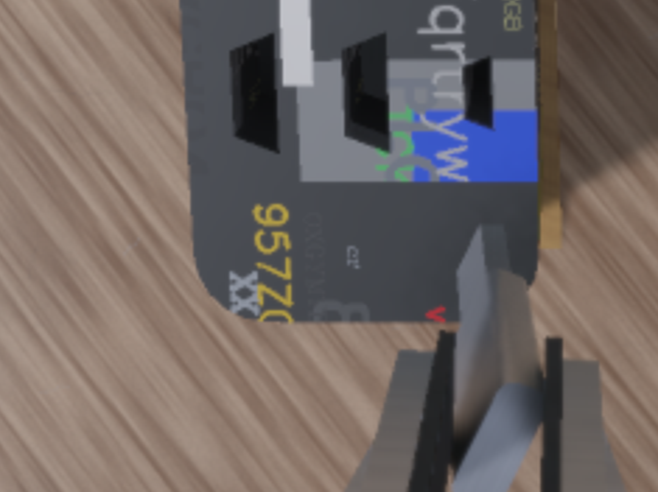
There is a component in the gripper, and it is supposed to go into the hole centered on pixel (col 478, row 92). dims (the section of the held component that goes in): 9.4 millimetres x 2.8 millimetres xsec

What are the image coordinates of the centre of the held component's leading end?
(478, 250)

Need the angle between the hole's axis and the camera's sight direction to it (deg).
24

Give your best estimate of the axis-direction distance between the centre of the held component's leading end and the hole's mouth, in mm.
21.6

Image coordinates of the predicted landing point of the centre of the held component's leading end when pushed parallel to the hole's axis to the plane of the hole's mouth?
(488, 170)

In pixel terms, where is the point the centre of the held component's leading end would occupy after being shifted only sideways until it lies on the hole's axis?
(466, 162)

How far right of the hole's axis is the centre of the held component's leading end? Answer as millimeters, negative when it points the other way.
3.3

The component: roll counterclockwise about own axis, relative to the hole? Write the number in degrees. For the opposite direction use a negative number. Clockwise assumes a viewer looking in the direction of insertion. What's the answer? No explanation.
-27

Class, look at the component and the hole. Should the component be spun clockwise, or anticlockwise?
anticlockwise

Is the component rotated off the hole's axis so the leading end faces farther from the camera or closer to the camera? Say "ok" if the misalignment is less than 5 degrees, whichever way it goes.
ok

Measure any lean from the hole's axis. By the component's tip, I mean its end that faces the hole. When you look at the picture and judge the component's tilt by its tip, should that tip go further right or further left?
The tip should go further right.

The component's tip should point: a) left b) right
b

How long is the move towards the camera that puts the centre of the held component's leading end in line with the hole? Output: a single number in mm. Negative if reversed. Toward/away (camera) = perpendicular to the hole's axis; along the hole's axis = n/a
11.6

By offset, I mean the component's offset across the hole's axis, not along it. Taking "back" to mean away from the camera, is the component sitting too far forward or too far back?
too far back
